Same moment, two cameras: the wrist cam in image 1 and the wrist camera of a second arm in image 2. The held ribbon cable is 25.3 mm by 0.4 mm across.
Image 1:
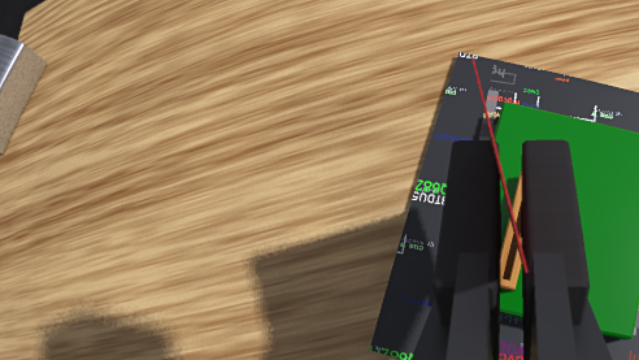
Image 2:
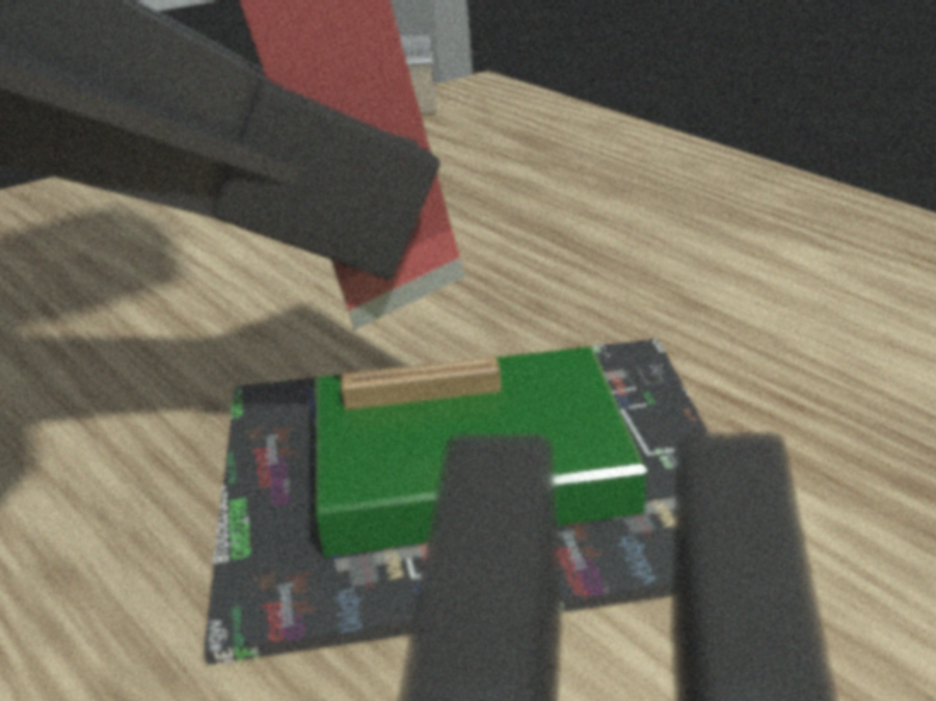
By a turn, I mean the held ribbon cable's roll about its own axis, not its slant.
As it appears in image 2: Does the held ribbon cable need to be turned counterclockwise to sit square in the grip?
No

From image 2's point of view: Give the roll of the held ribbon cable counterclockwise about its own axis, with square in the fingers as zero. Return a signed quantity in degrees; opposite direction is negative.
14

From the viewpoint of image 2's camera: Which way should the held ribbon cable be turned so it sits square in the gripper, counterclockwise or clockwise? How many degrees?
Clockwise, 14°
